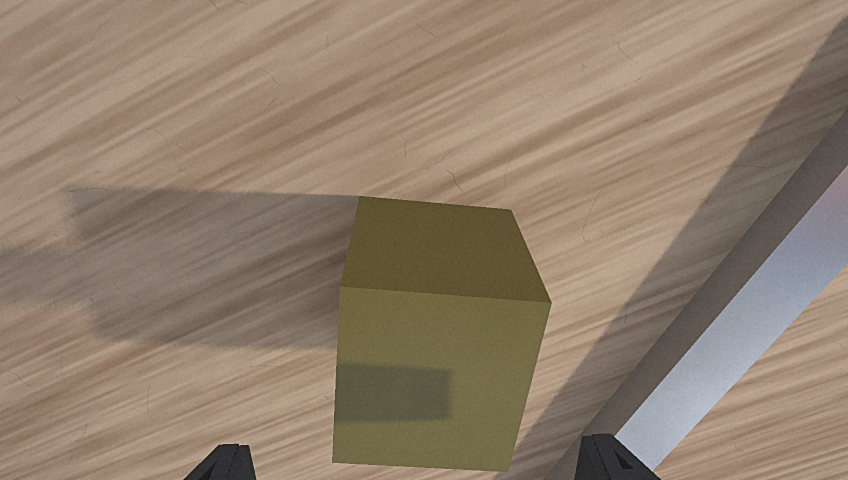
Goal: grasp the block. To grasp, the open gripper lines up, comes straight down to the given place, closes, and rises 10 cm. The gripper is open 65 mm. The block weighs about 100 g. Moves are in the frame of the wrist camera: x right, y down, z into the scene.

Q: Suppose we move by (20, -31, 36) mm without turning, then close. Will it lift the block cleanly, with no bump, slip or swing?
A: No.
